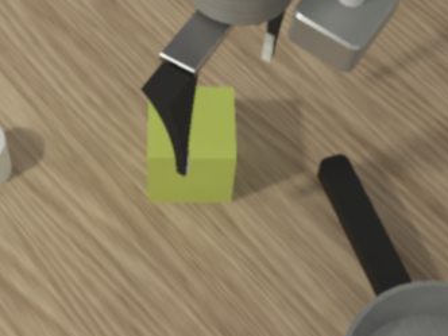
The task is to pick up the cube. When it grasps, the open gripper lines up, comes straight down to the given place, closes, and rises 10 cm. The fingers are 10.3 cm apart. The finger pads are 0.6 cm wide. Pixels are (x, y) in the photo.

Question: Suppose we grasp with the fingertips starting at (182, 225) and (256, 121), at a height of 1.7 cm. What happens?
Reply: It slips out as the fingers close.
